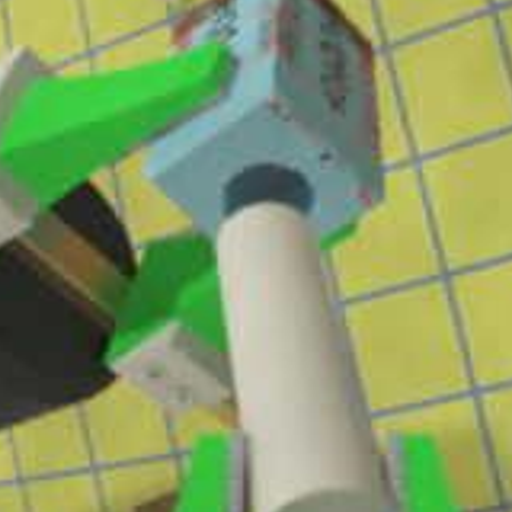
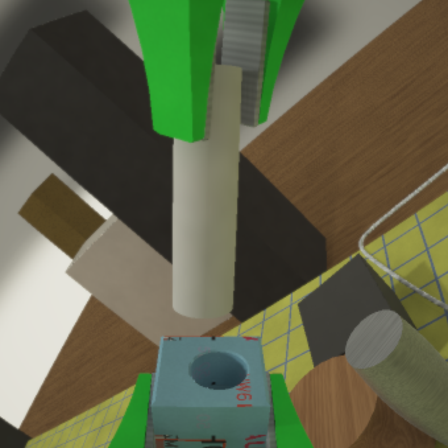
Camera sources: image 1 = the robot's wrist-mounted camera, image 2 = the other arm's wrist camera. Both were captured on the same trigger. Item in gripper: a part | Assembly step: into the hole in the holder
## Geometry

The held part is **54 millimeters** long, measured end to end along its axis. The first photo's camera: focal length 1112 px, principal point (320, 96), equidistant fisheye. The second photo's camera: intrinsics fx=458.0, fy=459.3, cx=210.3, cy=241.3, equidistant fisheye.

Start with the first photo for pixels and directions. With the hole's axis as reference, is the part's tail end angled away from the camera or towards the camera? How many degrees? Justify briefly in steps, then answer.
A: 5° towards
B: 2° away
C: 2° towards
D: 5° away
If it were straight, the part would be seen about 40° from end-on
It's seen about 35° from end-on
Its tail end leans 40 - 35 = 5° towards the camera, so its tip points away from the camera
Final answer: A

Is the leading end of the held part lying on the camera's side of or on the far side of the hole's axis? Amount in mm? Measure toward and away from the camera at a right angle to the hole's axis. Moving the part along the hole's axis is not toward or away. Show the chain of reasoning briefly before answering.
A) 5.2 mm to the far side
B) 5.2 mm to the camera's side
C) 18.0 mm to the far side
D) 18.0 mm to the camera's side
The first photo: tip at (266, 245), hole at (269, 202)
The second photo: tip at (202, 305), hole at (218, 368)
Let g be the gap along the axis, d the offset away from the first photo's camera, and s the offset to the right in the first photo
s ≈ -0.1 mm
In the first photo it looks 6.0 mm out along the axis: 0.61 g + 0.79 d = 6.0
In the second photo it looks 14.6 mm out along the axis: 0.75 g - 0.44 d + 0.5 s = 14.6
Solving: g = 16.5 mm, d = -5.2 mm
Final answer: B

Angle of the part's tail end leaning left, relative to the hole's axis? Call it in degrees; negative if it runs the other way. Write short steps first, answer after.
Tip at (266, 245)
30 mm back along its center line: (295, 386)
If it were straight, that would be at (257, 404)
The difference has a component of 36.4 px right
At about 8.4 px/mm, that's 36.4 / 8.4 = 4.3 mm
Its tail end leans asin(4.3 / 30) = 8° that way, so its tip points left
Final answer: -8
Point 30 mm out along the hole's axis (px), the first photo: (262, 338)
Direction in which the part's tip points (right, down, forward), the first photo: [-0.16, -0.45, 0.88]
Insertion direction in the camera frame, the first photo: [0.00, -0.53, 0.85]
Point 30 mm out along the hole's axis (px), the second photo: (220, 262)
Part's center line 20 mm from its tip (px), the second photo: (204, 222)
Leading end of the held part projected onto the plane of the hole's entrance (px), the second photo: (203, 359)
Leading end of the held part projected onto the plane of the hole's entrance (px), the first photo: (269, 175)

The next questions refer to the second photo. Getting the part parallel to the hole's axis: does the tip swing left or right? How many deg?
1° right

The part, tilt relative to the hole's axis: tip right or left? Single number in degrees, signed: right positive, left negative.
-1
